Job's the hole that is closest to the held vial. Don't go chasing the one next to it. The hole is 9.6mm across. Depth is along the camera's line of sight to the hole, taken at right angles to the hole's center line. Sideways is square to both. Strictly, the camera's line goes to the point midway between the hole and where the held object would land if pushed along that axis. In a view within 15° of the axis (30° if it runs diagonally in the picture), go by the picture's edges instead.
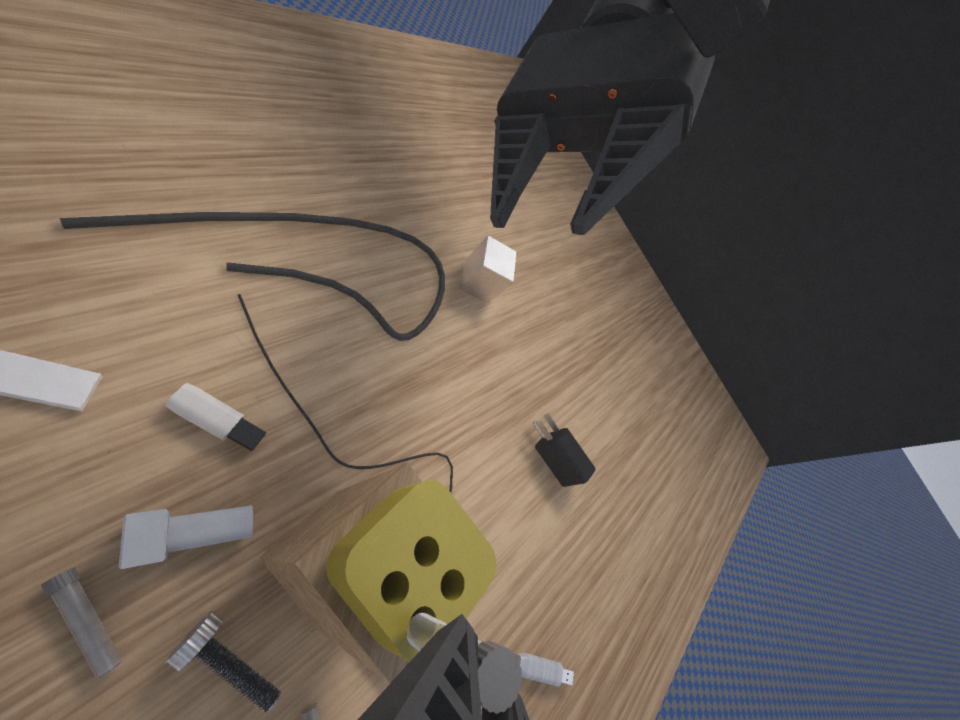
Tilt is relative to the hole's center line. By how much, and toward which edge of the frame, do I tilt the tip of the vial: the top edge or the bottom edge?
4° toward the bottom edge
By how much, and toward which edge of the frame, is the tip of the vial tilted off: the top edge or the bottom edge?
4° toward the top edge
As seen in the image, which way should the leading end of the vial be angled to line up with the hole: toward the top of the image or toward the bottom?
bottom
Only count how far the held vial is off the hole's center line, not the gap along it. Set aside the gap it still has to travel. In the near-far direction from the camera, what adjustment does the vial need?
Move it farther from the camera.
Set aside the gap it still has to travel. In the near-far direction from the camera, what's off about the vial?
It's too near the camera.
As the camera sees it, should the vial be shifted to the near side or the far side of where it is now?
the far side
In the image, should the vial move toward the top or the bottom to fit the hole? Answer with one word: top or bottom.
top
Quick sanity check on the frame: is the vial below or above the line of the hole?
Below
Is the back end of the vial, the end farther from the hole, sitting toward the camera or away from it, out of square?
Toward the camera
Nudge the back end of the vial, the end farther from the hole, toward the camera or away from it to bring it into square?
Away from it
